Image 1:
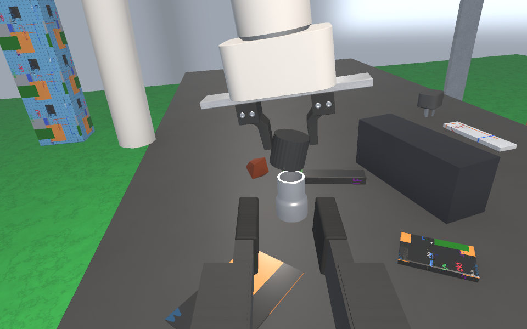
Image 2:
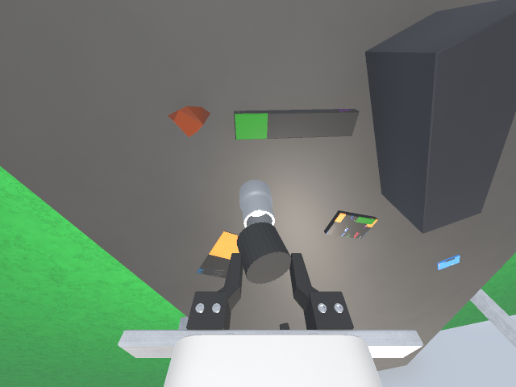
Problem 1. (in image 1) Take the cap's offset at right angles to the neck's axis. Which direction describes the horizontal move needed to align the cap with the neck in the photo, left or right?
Right

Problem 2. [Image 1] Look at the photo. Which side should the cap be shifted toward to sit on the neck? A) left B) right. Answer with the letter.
B

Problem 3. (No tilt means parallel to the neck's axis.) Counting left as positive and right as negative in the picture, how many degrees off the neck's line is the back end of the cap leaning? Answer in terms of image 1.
-12°

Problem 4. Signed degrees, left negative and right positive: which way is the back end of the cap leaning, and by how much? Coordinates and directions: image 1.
+12°
